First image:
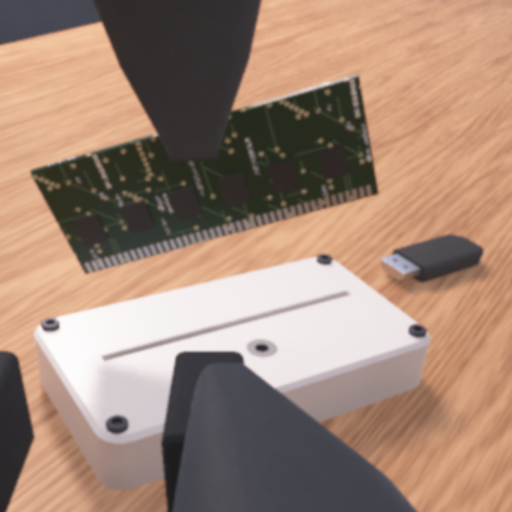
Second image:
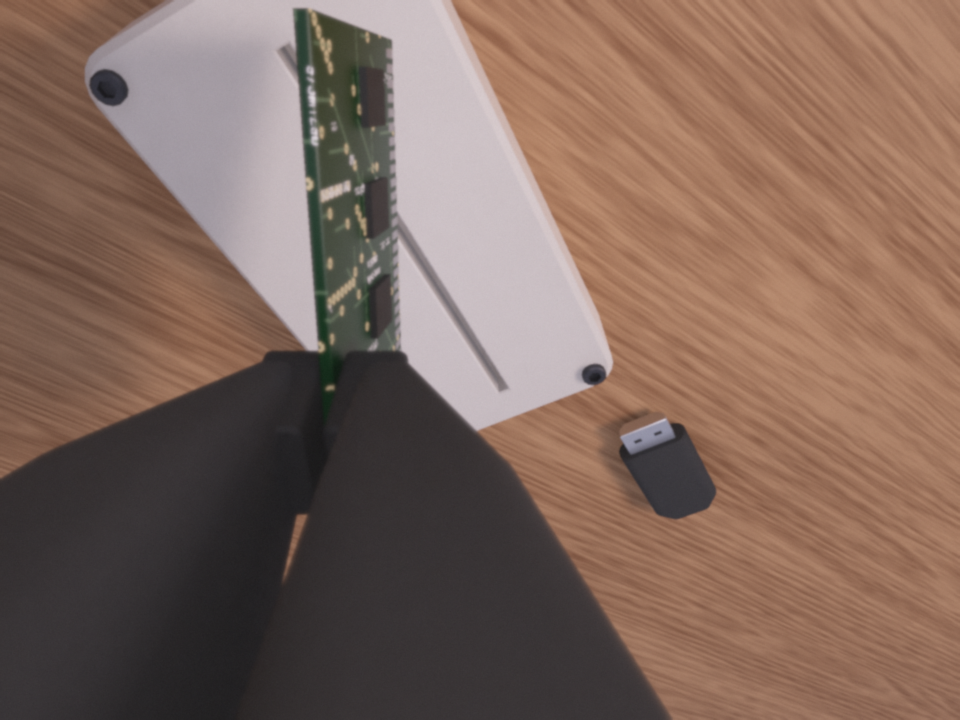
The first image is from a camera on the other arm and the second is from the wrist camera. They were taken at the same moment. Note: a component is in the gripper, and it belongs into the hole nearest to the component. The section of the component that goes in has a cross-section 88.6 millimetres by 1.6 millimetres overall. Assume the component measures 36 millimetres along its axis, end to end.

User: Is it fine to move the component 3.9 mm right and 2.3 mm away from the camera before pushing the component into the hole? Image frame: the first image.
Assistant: Not yet. Tilt the component's rear end 18° right and 11° away from the camera, pivoting on its leading end. Twist it 26° counterclockwise, as seen from its rear end. Then make that move, and push it straight in.
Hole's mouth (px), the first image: (236, 322)
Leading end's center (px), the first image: (228, 234)
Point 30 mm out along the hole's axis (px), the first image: (241, 237)
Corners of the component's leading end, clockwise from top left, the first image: (92, 269), (370, 193), (371, 196), (92, 273)
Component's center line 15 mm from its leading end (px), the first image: (213, 191)
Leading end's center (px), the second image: (396, 329)
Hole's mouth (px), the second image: (413, 251)
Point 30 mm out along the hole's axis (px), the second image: (409, 340)
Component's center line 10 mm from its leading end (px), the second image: (382, 348)
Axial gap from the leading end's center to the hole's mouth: 31.9 mm
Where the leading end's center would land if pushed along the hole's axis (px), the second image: (402, 234)
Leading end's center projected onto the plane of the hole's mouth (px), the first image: (223, 325)
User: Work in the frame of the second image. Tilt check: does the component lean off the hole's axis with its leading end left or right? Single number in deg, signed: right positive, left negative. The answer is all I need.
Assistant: 11
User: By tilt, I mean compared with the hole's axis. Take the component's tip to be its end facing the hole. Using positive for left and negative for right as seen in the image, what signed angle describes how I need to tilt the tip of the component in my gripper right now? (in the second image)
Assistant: 11°
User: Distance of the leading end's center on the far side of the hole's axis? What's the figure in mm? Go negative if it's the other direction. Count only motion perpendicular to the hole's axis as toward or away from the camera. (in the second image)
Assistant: -3.8
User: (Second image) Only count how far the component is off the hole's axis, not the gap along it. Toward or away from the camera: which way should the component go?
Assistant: Away from the camera
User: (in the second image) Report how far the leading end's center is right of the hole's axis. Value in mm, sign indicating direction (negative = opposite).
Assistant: -2.4
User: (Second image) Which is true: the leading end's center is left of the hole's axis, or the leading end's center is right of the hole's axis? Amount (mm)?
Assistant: 2.4 mm left
